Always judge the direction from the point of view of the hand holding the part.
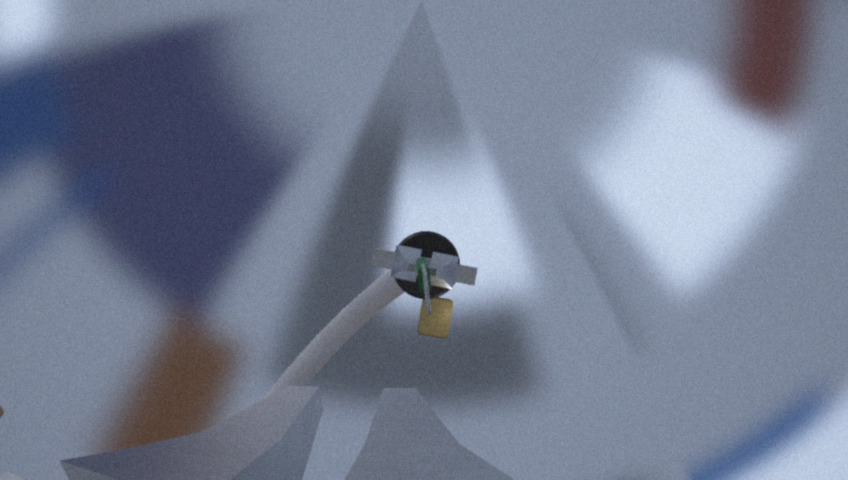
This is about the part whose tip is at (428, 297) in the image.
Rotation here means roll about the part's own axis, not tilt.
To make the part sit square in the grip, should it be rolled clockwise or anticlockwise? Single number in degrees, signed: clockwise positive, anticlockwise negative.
-17
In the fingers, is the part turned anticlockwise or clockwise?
clockwise
